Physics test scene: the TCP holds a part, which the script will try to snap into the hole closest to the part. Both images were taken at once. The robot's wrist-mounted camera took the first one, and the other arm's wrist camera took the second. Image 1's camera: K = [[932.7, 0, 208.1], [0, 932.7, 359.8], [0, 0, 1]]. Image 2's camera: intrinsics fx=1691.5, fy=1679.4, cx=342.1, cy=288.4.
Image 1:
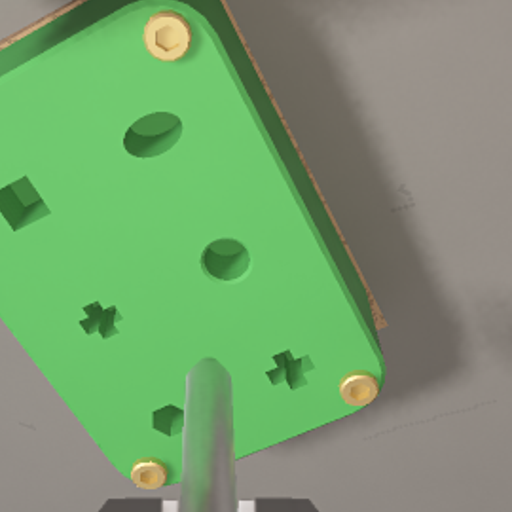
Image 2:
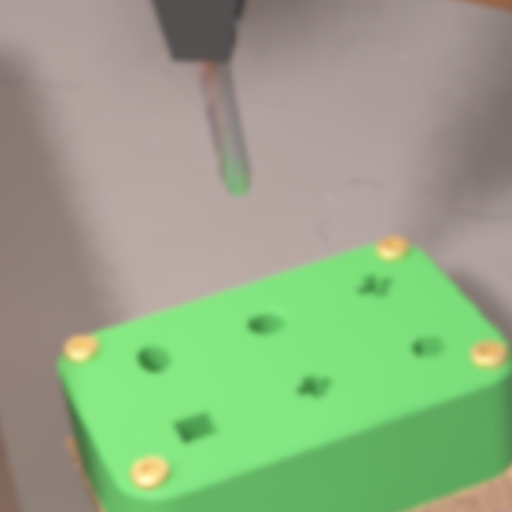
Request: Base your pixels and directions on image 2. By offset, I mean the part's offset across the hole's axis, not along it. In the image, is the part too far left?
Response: Yes
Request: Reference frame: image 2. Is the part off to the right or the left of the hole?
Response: It's off to the left.
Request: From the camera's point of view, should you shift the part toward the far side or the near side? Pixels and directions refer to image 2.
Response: The far side
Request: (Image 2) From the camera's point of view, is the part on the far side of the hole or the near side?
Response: The near side
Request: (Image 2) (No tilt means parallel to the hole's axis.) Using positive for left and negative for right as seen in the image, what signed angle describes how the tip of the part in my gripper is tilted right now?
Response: -3°
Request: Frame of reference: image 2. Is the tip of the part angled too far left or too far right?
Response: Too far right
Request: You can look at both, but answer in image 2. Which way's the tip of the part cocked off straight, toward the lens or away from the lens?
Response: Toward
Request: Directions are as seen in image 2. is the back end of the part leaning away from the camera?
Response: yes
